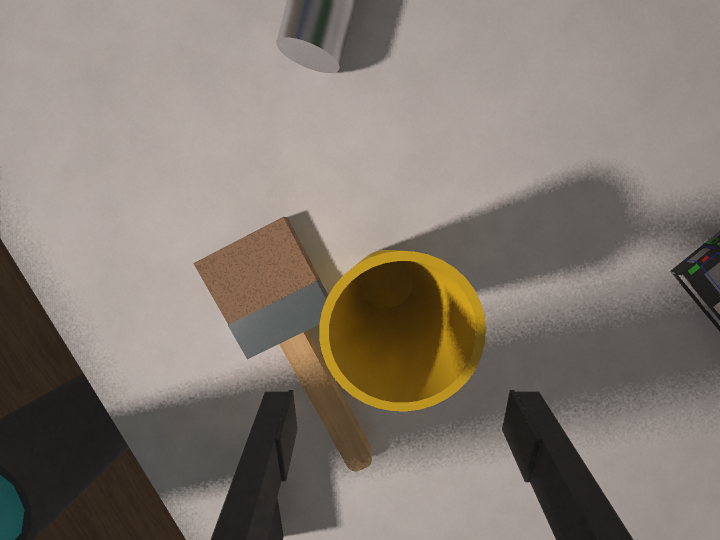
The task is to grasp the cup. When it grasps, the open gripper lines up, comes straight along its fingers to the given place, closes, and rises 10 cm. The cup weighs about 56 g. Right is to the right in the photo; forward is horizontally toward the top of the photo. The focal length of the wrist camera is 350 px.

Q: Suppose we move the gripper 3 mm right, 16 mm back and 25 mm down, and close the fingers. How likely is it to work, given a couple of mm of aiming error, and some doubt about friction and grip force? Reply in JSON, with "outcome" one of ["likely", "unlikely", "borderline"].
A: {"outcome": "unlikely"}

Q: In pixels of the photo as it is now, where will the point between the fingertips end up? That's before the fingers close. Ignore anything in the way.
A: (400, 412)

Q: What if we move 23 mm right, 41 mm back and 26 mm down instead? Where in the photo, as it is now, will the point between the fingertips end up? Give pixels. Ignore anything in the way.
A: (451, 472)

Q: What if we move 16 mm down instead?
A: (395, 384)

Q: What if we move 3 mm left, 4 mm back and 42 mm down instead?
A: (383, 364)

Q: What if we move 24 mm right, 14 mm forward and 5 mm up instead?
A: (485, 375)

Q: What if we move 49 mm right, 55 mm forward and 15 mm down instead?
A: (549, 226)
